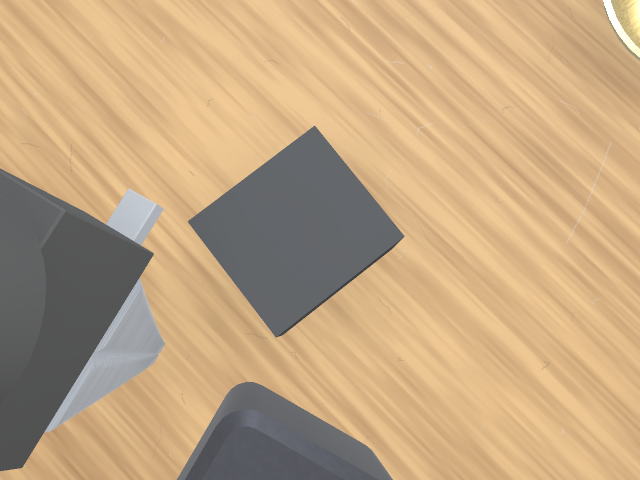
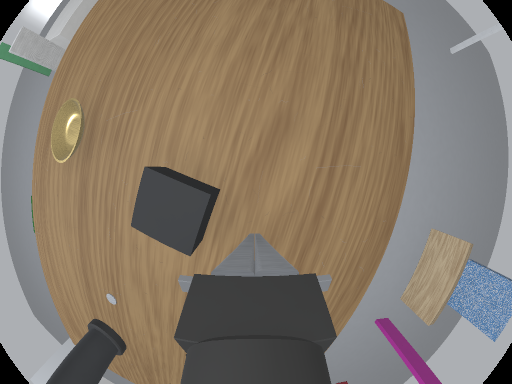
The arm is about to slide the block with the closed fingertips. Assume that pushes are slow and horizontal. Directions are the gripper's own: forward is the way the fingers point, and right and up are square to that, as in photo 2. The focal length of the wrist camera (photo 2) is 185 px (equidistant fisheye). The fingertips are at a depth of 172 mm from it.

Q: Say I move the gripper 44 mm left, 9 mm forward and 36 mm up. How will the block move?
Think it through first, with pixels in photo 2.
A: The push goes from (254, 235) to (206, 196).
In photo 2, it goes mostly left.
The center of mass is at (175, 207). Projected to the push's height, it's at (180, 204).
The push's line passes above the center of mass.
Pushing left, above the center of mass, turns it counterclockwise.
Answer: It slides, and turns counterclockwise by about 15° (seen from above).

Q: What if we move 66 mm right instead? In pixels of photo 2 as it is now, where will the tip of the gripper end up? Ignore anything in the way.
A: (321, 232)

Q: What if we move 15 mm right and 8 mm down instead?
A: (270, 241)
